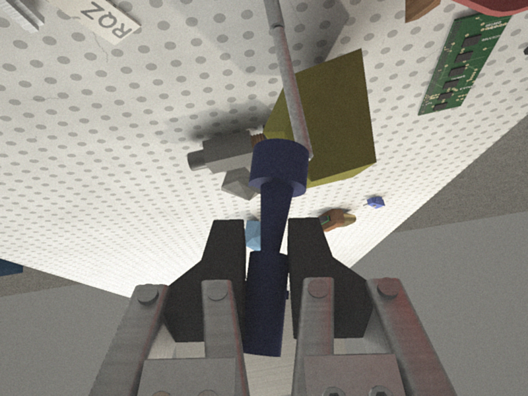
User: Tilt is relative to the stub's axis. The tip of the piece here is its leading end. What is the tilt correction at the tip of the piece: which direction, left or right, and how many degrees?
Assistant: Left, 15.8°
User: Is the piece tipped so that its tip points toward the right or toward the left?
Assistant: Its tip points toward the right.
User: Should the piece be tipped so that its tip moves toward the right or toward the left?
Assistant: Its tip should move toward the left.
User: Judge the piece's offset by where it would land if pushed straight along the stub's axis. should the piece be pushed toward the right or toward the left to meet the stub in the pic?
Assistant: toward the right
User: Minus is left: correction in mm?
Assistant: 7.3 mm
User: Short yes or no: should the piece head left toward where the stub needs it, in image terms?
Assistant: No
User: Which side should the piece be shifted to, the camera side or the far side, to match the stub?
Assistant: The far side, 17.0 mm.
